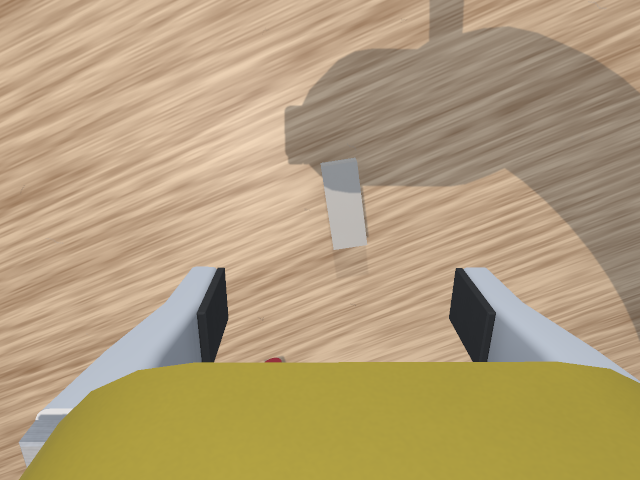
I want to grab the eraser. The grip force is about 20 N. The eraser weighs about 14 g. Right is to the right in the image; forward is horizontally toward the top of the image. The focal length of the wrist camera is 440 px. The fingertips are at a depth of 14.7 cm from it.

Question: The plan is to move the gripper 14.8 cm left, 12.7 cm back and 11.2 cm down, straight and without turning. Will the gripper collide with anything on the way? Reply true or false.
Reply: false
